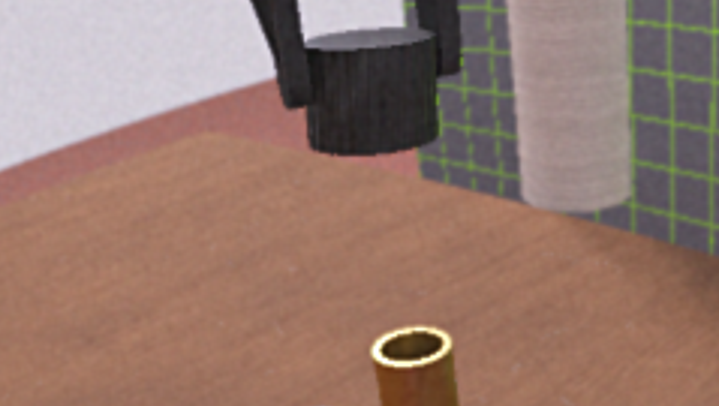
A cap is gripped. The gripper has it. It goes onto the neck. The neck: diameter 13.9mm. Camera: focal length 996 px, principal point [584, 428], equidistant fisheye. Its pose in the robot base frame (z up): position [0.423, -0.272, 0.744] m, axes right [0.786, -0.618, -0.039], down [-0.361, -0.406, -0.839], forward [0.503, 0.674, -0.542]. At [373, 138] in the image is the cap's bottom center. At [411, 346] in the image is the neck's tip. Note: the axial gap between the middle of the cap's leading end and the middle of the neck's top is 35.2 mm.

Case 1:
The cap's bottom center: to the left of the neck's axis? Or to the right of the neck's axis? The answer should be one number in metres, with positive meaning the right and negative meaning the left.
-0.0018

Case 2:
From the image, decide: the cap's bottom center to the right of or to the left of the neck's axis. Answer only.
left

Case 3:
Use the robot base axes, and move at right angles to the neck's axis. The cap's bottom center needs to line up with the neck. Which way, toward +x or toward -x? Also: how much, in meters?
-x, 0.0013 m

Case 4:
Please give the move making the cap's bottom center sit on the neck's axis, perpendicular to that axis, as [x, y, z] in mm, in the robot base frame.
[-1.3, -7.1, 0.0]

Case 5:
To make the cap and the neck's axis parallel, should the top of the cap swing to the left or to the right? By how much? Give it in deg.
left, 3 degrees

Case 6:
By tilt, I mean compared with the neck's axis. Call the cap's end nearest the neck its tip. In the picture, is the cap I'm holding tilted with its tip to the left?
Yes

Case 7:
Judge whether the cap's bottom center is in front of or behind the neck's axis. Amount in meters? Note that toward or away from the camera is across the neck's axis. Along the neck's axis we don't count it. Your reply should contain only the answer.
behind, 0.0070 m

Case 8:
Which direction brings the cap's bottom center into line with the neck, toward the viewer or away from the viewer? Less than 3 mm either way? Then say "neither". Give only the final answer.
toward

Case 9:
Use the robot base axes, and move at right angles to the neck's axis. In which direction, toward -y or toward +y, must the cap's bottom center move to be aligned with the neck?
-y

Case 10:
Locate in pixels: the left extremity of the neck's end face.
[371, 352]

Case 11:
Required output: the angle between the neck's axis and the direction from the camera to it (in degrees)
63 degrees

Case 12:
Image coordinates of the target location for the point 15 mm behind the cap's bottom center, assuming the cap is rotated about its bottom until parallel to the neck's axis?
[363, 49]

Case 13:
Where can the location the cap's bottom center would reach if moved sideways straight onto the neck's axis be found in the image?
[386, 148]

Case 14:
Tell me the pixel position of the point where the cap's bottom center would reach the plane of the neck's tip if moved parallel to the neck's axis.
[398, 329]
